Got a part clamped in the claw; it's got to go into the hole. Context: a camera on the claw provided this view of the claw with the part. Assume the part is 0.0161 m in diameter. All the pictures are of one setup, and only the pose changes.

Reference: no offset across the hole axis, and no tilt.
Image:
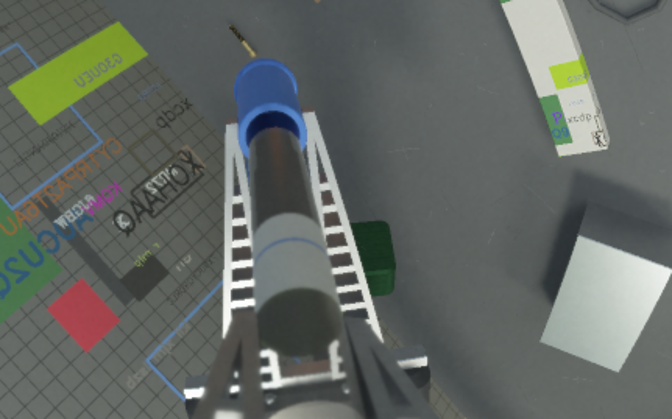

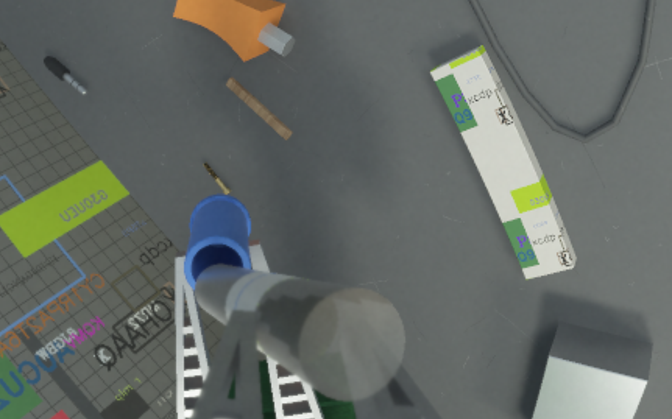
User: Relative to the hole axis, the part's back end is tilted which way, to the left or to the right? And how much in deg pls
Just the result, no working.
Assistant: Right, 10°
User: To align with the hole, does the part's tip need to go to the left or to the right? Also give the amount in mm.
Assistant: Left, 1.2 mm
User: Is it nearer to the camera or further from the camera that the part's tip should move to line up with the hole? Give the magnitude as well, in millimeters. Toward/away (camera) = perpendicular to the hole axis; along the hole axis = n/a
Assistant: Nearer, 2.5 mm
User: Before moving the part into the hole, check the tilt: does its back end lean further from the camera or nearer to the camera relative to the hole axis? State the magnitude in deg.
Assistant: Nearer, 18°
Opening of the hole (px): x=217, y=268
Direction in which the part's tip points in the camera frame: [-0.17, 0.08, 0.98]

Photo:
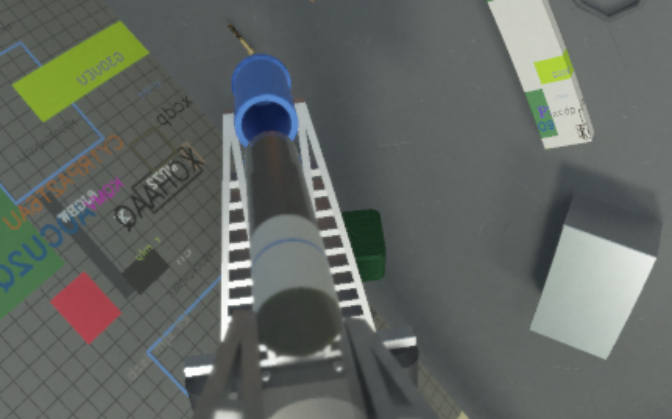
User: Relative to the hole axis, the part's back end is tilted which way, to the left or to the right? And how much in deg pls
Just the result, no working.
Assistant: Right, 1°
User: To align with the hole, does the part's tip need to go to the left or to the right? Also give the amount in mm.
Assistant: Left, 0.2 mm
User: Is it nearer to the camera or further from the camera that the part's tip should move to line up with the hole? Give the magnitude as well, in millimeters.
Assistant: Further, 0.6 mm
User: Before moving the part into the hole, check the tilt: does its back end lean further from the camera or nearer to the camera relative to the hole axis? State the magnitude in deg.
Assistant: Nearer, 1°
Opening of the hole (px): x=266, y=124
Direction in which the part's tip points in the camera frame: [0.01, -0.42, 0.91]

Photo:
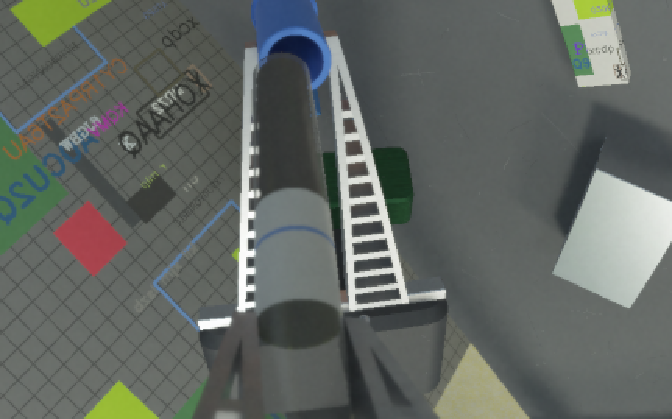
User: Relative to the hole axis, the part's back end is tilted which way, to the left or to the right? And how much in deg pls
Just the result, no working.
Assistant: Left, 2°
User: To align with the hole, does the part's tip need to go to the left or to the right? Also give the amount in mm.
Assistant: Right, 4.8 mm
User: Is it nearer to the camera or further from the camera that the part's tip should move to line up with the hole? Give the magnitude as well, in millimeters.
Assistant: Further, 2.5 mm
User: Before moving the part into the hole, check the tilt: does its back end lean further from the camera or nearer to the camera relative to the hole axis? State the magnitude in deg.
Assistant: Further, 9°
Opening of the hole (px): x=295, y=61
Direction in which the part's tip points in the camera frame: [0.03, -0.68, 0.73]

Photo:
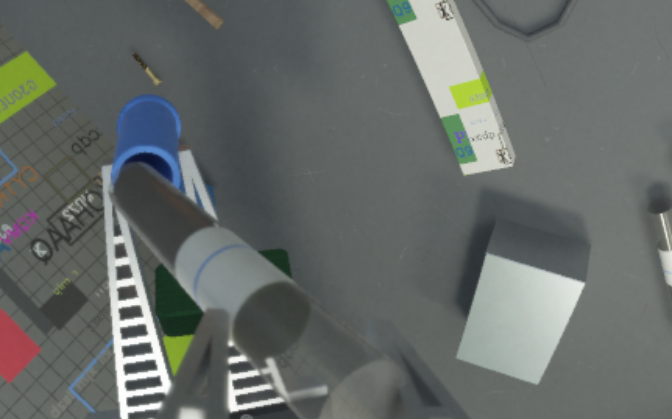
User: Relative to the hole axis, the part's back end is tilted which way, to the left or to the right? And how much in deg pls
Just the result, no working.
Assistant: Right, 19°
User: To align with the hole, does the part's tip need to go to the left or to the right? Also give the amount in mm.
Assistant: Right, 3.5 mm
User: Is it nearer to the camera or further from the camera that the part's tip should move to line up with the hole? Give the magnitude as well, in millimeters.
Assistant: Further, 2.5 mm
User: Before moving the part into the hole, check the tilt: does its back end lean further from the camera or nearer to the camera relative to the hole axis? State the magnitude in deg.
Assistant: Nearer, 7°
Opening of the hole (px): x=145, y=178
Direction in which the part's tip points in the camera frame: [-0.42, -0.30, 0.86]

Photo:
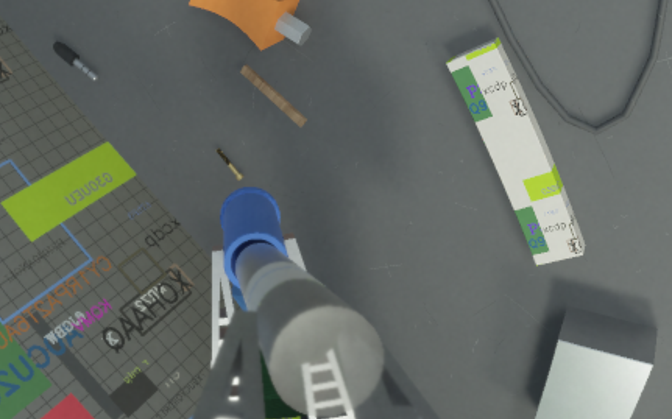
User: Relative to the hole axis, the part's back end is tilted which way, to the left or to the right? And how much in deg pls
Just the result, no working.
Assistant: Right, 4°
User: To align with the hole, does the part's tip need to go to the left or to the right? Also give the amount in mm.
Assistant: Left, 1.2 mm
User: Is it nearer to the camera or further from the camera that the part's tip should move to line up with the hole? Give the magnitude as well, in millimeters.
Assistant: Further, 4.1 mm
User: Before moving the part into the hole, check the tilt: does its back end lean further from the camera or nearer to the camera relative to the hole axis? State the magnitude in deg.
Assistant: Nearer, 15°
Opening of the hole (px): x=256, y=262
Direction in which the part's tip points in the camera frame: [-0.02, 0.00, 1.00]

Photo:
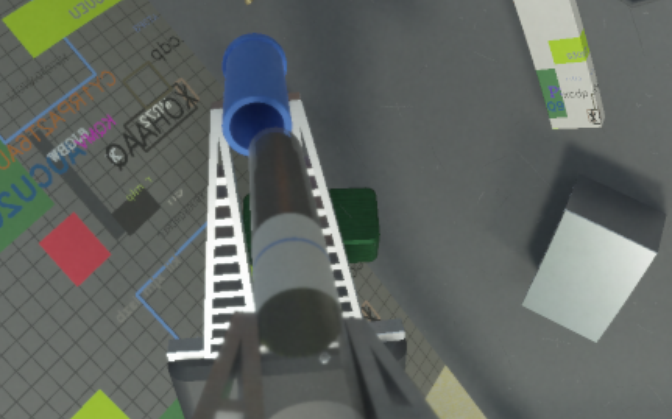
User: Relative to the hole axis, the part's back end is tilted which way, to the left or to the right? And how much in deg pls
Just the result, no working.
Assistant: Right, 1°
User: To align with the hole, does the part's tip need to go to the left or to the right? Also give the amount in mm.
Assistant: Left, 5.1 mm
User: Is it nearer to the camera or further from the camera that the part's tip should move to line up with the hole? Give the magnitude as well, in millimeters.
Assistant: Nearer, 2.1 mm
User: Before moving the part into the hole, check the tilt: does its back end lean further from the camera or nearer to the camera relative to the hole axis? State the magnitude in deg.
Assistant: Nearer, 8°
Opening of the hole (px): x=257, y=127
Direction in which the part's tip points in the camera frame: [0.02, -0.44, 0.90]
